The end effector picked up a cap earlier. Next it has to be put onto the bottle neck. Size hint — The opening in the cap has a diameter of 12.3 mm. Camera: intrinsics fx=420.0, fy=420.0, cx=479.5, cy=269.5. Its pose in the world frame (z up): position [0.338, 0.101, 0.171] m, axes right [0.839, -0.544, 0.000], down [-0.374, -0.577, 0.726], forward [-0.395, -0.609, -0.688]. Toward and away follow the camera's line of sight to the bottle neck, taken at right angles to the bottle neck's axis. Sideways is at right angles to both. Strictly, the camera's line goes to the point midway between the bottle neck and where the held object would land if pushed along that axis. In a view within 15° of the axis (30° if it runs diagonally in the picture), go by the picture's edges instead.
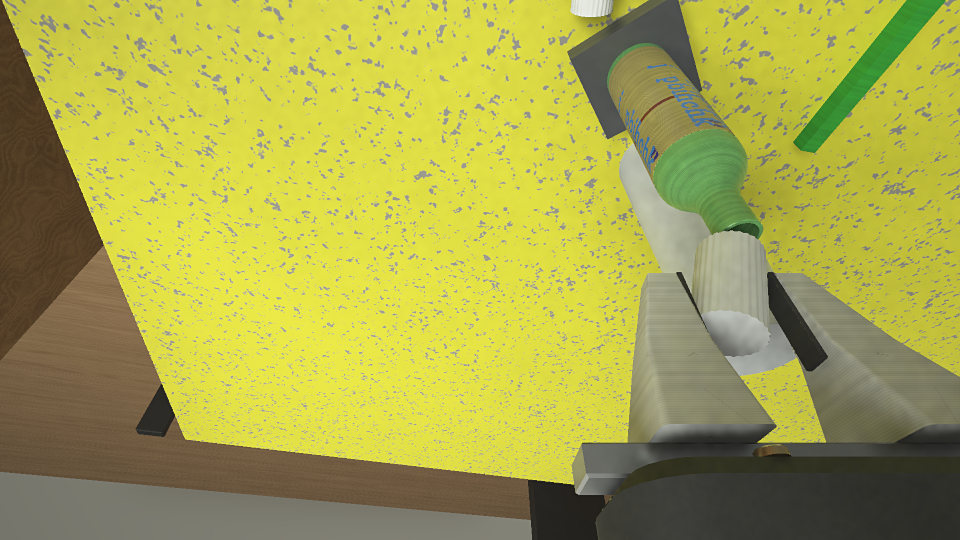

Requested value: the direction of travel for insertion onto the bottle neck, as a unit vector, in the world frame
[0.00, 0.00, -1.00]
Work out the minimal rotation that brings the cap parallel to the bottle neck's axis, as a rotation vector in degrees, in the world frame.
[12, 20, 0]
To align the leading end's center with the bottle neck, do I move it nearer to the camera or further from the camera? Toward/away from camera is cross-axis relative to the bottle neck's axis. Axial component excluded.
nearer
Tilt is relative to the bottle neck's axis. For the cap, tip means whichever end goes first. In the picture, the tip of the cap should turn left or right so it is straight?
left
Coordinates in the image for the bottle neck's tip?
[740, 236]
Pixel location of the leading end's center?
[729, 254]
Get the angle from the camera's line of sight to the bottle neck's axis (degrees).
51
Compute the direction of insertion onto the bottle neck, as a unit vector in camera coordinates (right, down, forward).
[0.00, -0.73, 0.69]
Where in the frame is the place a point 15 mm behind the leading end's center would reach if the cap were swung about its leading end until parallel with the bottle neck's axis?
[753, 295]
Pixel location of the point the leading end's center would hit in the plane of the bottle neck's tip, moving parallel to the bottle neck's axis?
[724, 246]
